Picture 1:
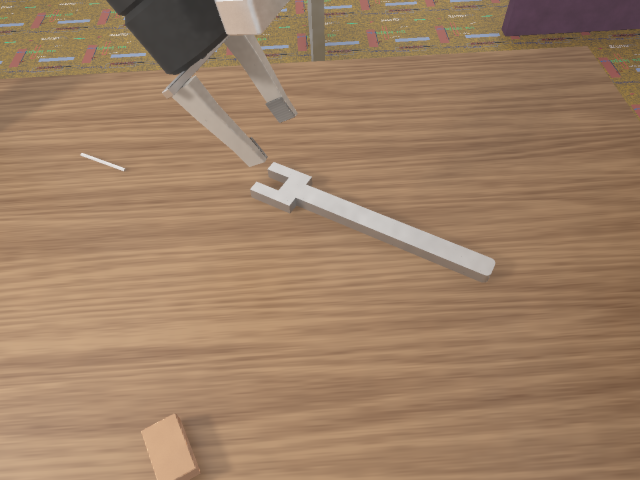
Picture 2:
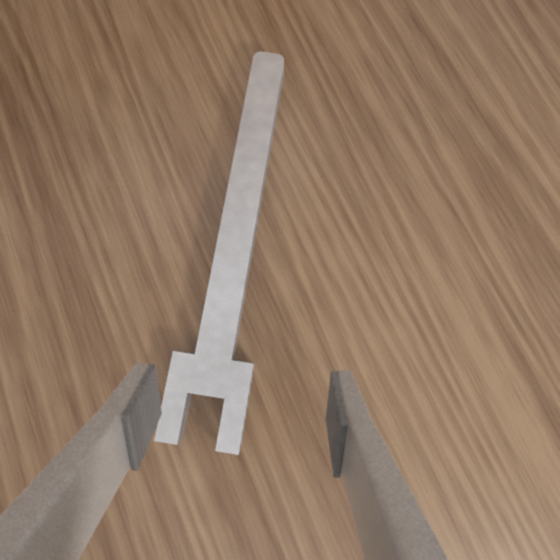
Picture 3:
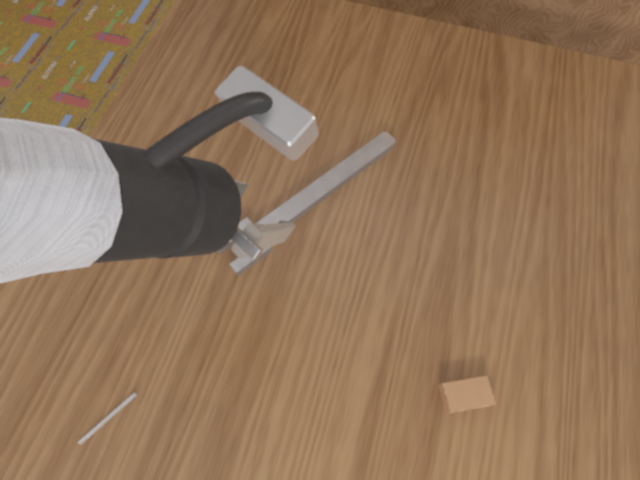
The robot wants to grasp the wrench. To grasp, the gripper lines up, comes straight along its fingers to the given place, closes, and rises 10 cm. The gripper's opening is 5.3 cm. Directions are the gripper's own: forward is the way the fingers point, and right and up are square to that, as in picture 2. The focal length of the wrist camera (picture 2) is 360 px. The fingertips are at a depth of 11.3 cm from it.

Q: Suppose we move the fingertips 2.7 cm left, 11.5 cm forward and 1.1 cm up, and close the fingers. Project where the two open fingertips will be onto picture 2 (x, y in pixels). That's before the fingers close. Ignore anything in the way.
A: (173, 241) and (262, 244)

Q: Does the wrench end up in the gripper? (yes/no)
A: yes

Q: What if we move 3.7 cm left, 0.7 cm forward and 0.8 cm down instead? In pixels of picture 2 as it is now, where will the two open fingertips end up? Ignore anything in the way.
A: (59, 388) and (214, 394)

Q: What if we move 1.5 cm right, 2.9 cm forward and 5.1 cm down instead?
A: (226, 436) and (344, 440)
